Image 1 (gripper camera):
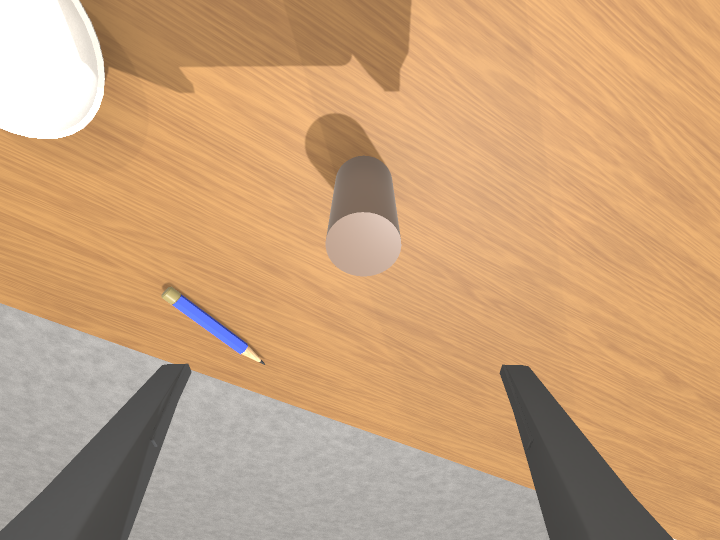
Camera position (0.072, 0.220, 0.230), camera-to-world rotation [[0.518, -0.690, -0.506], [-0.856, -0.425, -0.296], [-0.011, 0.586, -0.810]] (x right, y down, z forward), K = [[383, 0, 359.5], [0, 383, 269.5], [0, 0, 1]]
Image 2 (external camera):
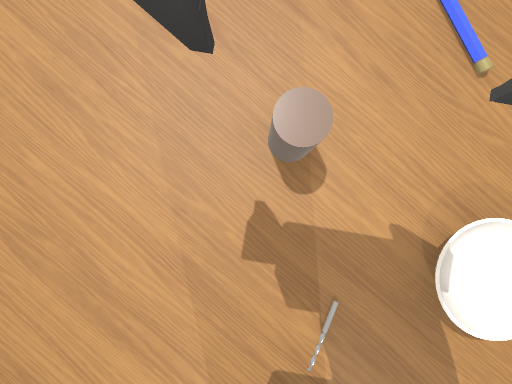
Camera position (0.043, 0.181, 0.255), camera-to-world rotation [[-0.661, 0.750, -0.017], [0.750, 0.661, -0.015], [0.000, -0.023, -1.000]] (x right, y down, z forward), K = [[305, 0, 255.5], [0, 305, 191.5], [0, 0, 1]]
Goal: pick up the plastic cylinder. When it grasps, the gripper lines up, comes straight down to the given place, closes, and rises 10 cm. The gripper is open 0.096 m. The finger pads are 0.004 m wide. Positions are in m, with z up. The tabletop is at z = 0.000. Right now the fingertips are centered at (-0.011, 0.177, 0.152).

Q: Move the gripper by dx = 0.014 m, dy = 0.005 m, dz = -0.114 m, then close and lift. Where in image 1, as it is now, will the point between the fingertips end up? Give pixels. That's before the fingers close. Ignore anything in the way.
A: (359, 179)

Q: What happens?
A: It slips out as the fingers close.

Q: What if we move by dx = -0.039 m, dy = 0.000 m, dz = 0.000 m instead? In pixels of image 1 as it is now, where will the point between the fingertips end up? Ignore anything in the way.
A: (290, 428)

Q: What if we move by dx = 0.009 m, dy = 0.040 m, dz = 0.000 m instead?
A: (231, 296)

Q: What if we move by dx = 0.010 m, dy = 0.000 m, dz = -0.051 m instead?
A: (362, 253)

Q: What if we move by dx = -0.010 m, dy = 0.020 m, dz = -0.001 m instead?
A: (273, 361)
